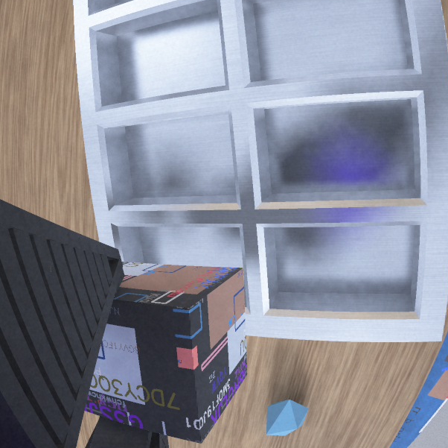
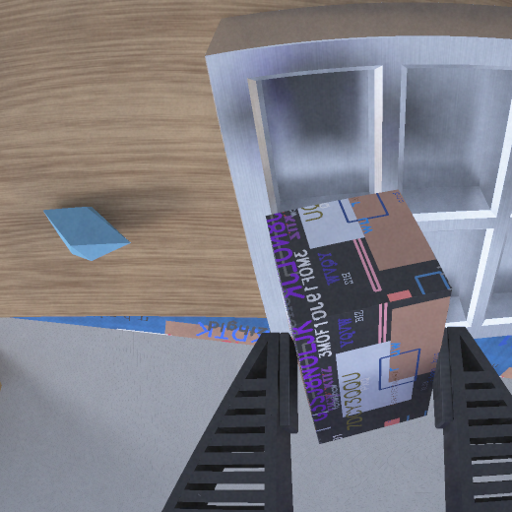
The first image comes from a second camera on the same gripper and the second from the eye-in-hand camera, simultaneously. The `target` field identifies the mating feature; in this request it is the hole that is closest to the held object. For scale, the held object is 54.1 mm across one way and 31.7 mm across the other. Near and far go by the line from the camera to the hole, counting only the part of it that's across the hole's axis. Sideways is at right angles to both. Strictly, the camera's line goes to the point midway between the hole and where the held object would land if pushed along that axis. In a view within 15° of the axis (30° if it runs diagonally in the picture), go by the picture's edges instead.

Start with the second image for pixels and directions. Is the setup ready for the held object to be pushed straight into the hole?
No. Tilt the held object's rear end 9.1° left, pivoting on its leading end. Move the held object 0.8 mm left and 14.6 mm towards the camera. Then push it straight in.

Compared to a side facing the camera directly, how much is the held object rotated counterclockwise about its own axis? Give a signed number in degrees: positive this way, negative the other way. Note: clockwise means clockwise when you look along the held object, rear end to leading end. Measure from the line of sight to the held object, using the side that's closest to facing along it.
-10.0

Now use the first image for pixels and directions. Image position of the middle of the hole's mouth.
(176, 267)

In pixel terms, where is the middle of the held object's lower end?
(158, 315)

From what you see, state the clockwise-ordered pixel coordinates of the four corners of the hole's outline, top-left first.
(115, 227), (237, 229), (245, 309), (128, 297)

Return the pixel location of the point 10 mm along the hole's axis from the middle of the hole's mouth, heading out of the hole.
(164, 277)

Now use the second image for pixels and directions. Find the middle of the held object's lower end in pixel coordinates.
(338, 279)

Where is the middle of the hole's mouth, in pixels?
(322, 157)

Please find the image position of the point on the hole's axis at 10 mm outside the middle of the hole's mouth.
(323, 174)

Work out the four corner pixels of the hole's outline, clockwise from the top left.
(255, 83), (375, 72), (375, 220), (280, 230)

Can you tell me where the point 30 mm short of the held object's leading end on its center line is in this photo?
(370, 368)

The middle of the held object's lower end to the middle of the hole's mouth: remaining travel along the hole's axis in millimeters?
39.4 mm

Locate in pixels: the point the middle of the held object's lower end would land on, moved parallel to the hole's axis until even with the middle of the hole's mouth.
(328, 194)

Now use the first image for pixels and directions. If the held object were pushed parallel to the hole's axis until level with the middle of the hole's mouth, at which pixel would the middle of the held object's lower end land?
(209, 266)

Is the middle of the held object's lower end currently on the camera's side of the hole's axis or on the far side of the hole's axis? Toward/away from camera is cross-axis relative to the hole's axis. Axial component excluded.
camera's side

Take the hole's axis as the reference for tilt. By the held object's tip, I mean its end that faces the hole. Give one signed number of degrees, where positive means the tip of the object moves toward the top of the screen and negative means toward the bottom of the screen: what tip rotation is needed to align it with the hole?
6.4

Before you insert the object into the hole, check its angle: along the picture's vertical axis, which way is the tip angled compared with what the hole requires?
Down
